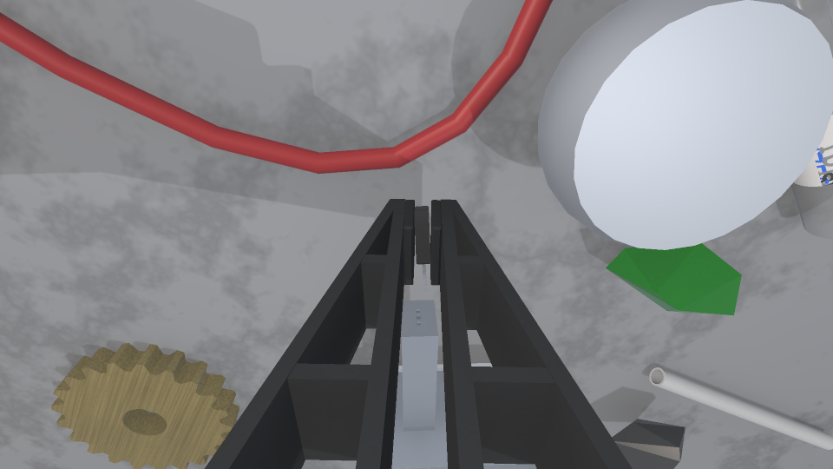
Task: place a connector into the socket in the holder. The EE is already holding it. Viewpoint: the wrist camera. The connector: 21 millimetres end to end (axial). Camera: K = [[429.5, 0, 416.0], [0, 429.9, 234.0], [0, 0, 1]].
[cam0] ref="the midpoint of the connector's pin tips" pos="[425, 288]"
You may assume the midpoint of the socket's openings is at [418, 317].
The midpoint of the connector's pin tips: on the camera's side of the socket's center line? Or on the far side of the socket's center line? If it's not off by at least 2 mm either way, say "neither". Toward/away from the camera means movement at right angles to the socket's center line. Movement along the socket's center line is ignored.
Camera's side

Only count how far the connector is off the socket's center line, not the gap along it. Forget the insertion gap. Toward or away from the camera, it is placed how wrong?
Too much toward the camera

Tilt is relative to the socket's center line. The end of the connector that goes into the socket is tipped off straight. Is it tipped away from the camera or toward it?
toward

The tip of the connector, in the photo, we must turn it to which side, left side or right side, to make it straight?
left

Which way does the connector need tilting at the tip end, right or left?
Left
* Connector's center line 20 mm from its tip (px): [421, 210]
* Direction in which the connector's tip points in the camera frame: [0.05, 0.99, 0.16]
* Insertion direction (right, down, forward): [0.00, 0.86, 0.51]
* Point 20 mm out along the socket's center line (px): [419, 257]
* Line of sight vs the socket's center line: 48.3 deg
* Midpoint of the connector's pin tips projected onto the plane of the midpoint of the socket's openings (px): [424, 325]
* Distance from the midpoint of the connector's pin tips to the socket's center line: 3.5 mm
